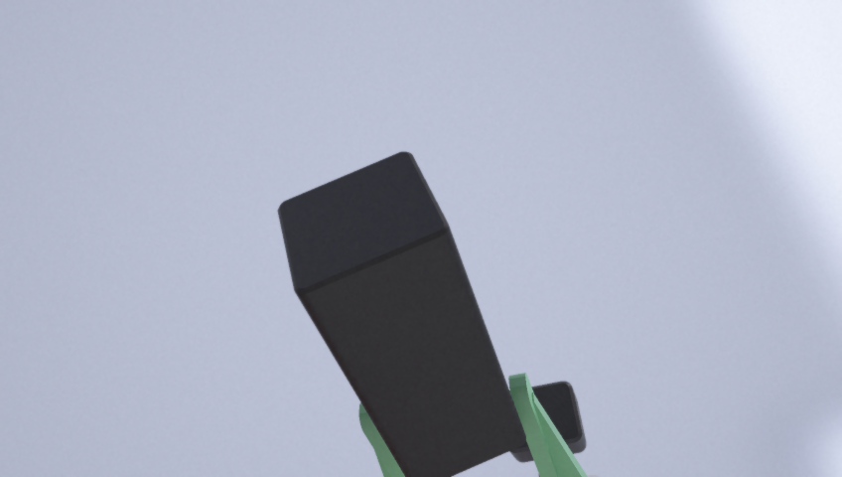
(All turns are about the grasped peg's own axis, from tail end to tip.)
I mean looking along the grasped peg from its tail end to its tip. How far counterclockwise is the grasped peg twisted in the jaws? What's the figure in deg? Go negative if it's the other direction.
-17
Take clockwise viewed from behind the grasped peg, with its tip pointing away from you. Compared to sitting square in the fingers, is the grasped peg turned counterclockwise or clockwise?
clockwise
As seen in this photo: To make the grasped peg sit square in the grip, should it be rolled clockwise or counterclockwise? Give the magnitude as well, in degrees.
clockwise, 17°
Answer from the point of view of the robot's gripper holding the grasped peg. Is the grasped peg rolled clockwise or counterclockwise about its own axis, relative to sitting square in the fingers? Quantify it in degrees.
clockwise, 17°
